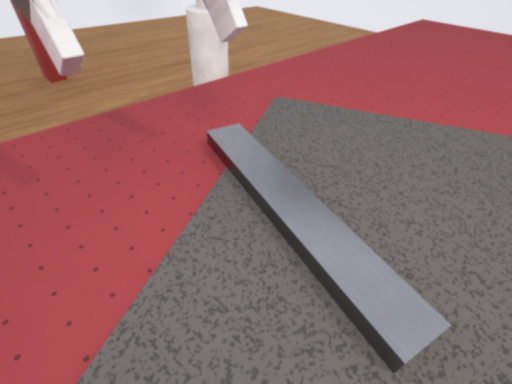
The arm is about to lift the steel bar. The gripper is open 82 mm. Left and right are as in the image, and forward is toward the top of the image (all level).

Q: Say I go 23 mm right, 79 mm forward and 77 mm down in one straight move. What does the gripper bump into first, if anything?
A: Nothing
